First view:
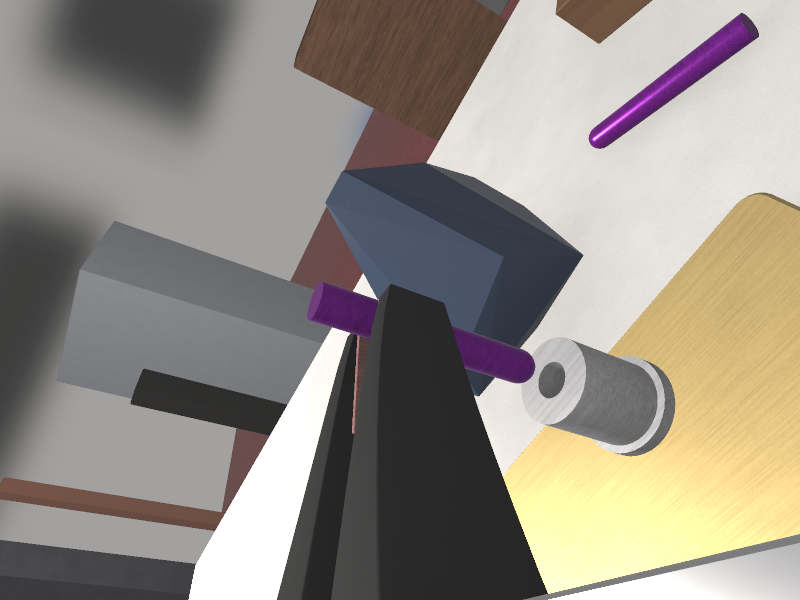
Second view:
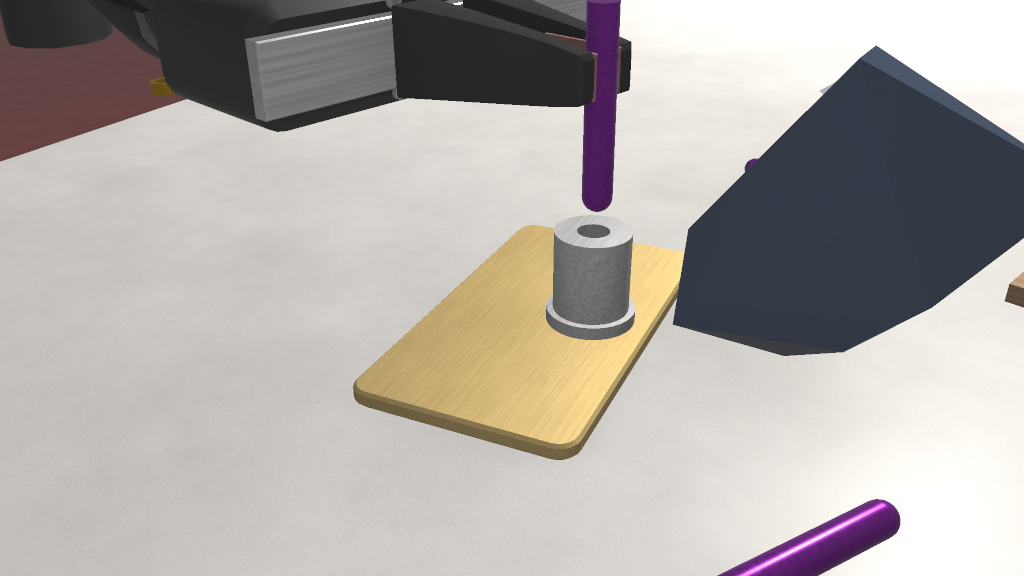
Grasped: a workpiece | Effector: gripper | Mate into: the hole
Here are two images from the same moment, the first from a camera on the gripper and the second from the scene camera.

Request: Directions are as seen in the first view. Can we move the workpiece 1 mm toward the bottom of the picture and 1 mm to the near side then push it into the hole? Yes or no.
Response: Yes. It's already straight, so go ahead.
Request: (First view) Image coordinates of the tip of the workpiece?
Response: [530, 370]
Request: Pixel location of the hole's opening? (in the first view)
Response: [551, 379]
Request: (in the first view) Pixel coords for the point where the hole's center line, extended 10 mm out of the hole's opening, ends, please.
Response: [521, 369]
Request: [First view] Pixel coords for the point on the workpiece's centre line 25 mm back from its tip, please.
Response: [448, 343]
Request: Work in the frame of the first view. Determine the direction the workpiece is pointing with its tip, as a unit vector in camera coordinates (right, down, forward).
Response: [0.88, 0.31, 0.36]
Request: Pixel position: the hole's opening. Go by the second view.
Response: [593, 231]
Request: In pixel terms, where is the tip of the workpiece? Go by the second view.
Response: [596, 210]
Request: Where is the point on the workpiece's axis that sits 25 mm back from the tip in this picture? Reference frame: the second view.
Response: [599, 126]
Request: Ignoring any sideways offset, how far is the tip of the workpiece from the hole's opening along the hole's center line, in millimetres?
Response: 7 mm
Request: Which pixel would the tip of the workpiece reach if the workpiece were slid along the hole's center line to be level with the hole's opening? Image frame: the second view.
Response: [595, 231]
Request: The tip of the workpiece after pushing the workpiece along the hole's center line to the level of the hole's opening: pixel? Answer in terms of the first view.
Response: [550, 377]
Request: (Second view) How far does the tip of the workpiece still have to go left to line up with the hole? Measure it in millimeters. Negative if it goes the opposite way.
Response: 1
